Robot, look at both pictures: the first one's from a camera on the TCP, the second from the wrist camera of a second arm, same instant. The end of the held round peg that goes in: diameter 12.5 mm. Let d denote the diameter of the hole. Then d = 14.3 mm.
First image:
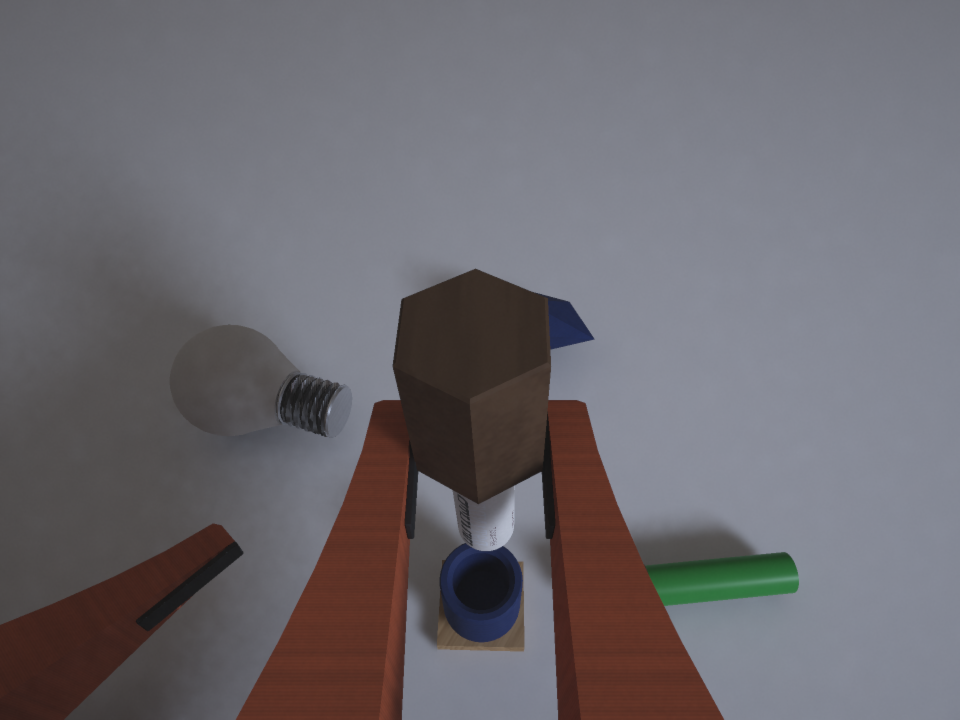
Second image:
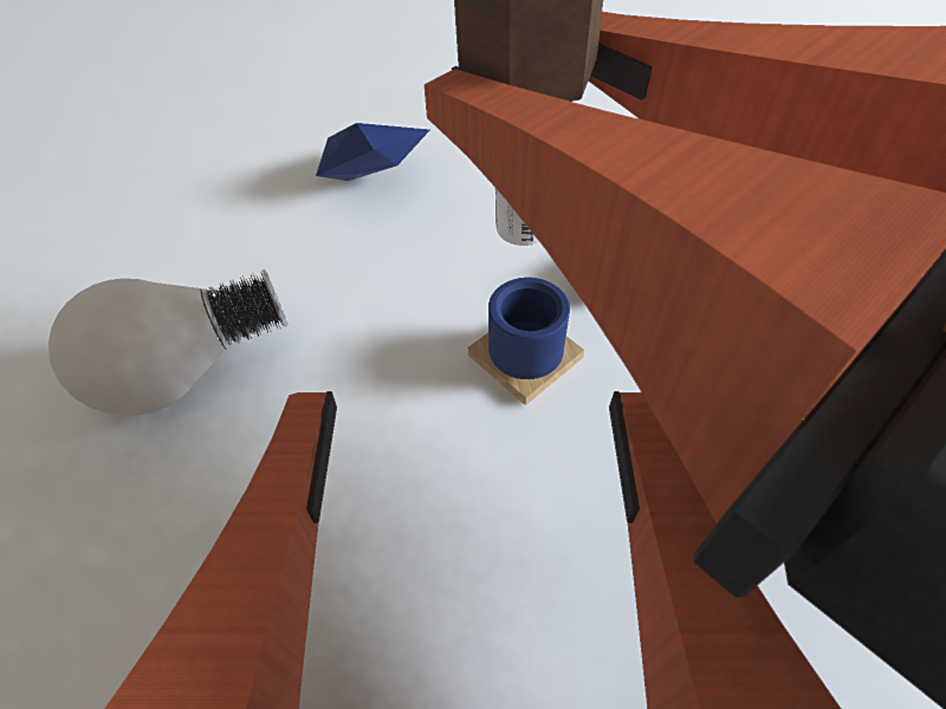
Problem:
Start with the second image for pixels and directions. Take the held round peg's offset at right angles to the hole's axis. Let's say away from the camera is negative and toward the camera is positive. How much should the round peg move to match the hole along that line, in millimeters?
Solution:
+4 mm
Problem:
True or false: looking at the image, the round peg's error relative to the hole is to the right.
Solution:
False
